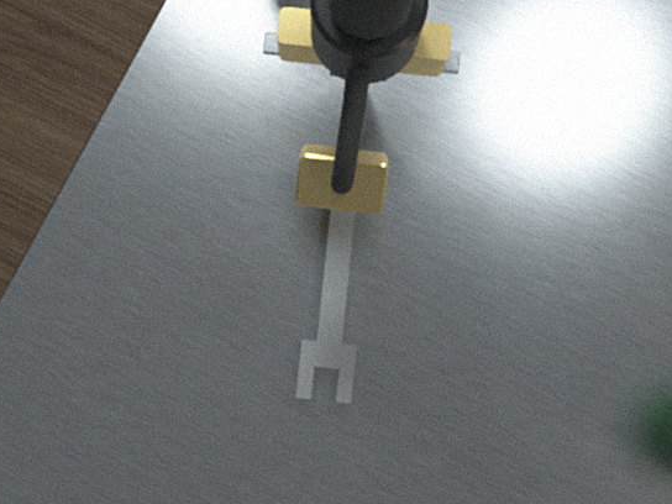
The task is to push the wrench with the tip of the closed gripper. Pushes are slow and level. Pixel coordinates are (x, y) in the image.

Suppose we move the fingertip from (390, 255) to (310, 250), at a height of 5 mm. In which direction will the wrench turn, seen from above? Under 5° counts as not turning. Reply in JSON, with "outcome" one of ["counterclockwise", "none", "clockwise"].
{"outcome": "counterclockwise"}
